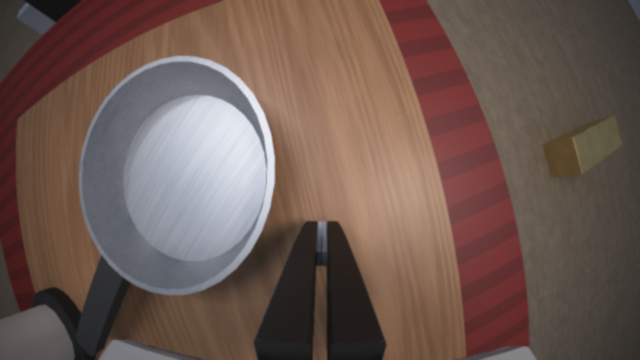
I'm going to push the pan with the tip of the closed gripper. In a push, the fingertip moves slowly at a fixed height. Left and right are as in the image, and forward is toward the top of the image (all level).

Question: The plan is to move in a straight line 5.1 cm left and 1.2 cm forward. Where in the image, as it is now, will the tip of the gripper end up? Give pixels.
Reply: [237, 206]

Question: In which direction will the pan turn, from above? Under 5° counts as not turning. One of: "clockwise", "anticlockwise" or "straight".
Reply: straight

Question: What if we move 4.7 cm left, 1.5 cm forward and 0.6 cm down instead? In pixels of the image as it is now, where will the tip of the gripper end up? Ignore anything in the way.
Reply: [246, 201]

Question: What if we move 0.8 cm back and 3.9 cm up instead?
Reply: [321, 255]
